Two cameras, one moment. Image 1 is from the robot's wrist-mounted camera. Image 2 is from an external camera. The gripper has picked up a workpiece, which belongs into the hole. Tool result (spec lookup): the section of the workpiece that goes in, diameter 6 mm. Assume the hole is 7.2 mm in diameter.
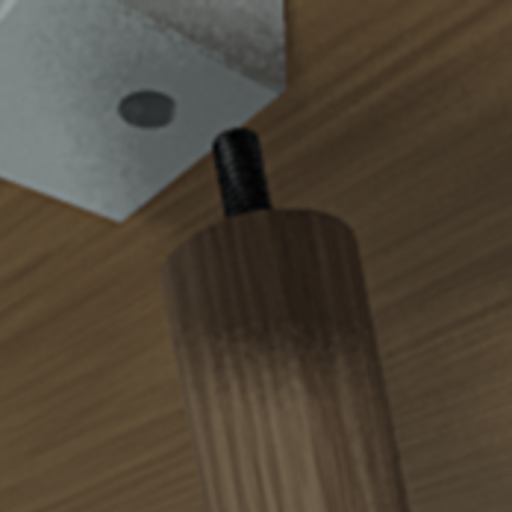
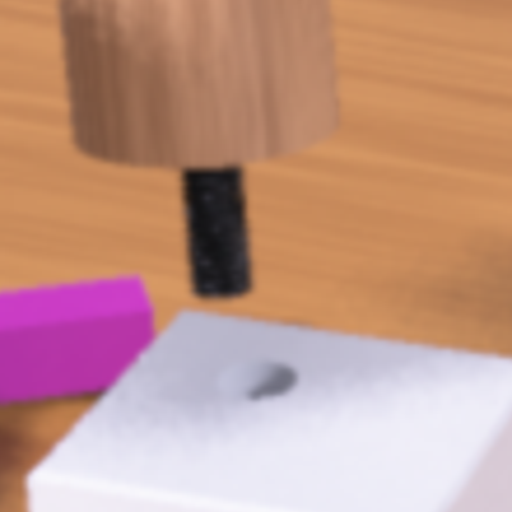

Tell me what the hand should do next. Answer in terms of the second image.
Tilt the workpiece's rear end 2 degrees to the right and 8 degrees nearer to the camera, pivoting on its tip. Shift the workpiece 2.7 mm to the right and 9.8 mm nearer to the camera. Then slide it straight in.
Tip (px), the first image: [235, 141]
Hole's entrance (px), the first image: [148, 110]
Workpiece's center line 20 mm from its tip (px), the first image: [266, 304]
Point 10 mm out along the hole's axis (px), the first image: [151, 192]
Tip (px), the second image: [222, 290]
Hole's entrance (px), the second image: [258, 380]
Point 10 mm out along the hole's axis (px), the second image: [253, 280]
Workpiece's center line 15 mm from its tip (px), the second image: [207, 132]
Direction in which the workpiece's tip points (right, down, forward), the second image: [0.02, 0.93, 0.37]
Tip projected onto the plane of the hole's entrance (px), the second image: [224, 331]
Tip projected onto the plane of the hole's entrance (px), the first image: [233, 107]

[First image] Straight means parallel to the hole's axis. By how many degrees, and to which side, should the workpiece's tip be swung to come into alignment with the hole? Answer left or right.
8 degrees, right

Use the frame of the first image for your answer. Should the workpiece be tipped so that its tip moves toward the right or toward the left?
Its tip should move toward the right.
